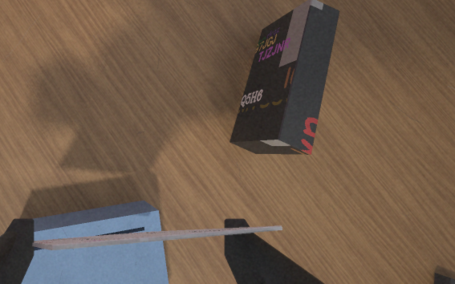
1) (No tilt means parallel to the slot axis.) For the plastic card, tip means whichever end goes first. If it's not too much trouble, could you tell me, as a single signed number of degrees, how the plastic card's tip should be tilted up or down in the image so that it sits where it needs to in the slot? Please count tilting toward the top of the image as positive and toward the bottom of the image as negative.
+11.8°
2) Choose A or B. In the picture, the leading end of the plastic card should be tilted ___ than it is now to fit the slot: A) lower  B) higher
B
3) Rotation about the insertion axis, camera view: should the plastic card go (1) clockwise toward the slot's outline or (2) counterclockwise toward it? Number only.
2
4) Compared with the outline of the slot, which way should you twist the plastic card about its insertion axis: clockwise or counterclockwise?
Twist it counterclockwise.
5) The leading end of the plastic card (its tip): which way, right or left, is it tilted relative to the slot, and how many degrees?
Left, 9.8°
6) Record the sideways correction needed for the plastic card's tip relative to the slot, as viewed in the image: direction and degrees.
Right, 9.8°
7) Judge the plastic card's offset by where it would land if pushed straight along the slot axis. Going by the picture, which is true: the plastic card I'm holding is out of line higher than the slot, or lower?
higher
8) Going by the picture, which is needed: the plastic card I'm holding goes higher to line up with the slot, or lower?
lower
